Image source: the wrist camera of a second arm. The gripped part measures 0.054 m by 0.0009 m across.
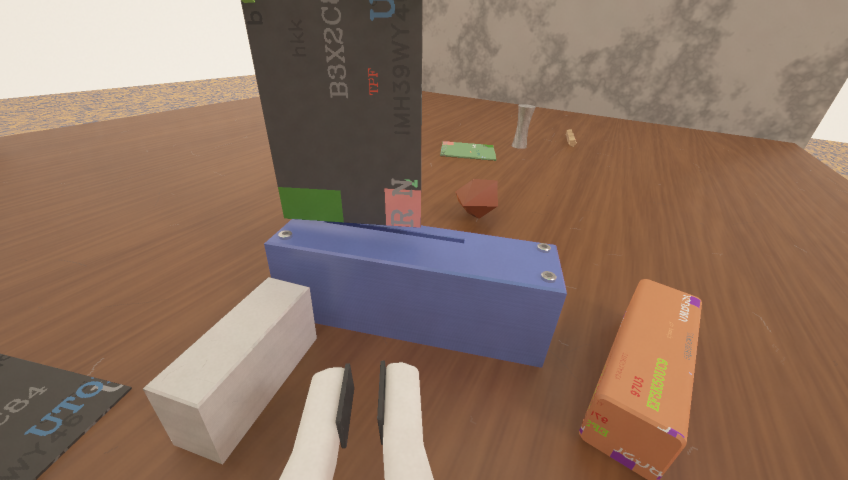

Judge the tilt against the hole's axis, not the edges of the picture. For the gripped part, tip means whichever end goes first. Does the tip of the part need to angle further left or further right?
Further left

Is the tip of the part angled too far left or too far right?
Too far right

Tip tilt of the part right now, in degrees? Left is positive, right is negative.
-2°

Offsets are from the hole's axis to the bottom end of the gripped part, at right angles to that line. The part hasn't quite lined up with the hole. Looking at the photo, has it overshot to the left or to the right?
It has overshot to the left.

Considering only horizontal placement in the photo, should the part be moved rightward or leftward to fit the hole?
It should be moved rightward.

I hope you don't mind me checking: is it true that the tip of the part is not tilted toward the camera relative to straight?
No

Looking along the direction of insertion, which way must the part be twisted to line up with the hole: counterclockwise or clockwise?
clockwise
